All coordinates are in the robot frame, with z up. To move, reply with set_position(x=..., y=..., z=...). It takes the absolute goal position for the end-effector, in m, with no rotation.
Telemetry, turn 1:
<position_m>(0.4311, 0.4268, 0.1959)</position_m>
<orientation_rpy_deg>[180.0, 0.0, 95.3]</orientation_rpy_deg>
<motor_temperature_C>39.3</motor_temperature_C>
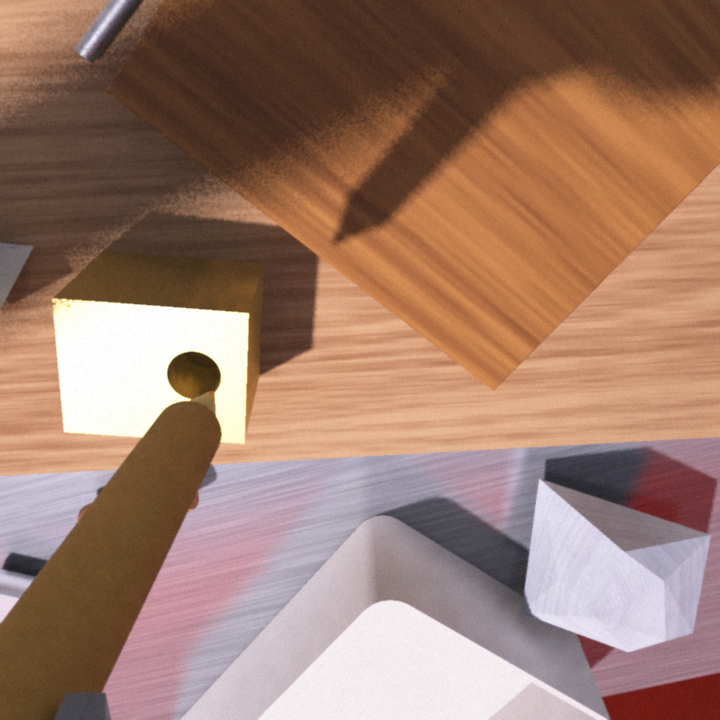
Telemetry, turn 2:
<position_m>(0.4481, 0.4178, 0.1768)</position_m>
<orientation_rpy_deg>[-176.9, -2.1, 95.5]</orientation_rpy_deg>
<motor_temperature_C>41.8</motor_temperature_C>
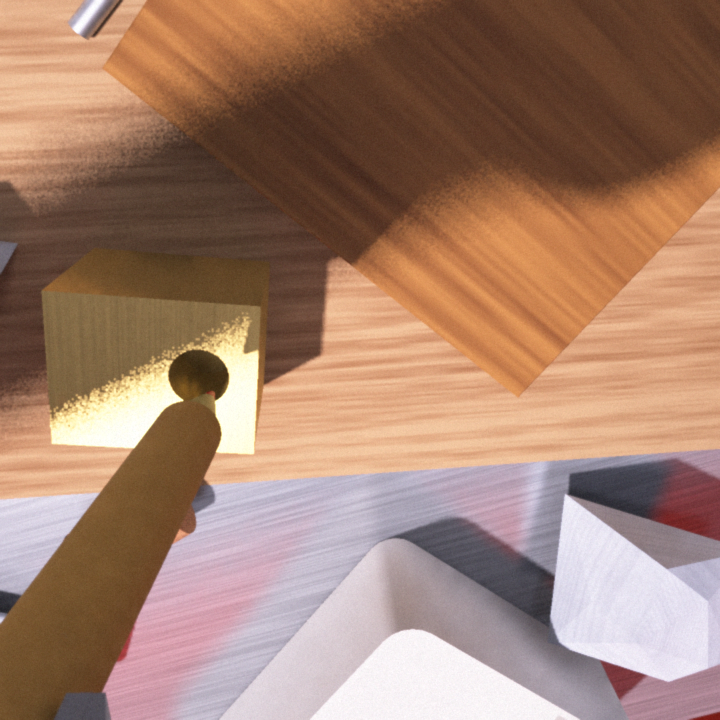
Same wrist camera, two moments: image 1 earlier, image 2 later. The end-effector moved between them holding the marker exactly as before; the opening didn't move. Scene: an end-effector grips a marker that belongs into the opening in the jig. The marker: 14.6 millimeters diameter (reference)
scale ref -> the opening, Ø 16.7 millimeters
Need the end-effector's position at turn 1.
(0.4311, 0.4268, 0.1959)

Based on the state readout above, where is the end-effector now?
(0.4481, 0.4178, 0.1768)
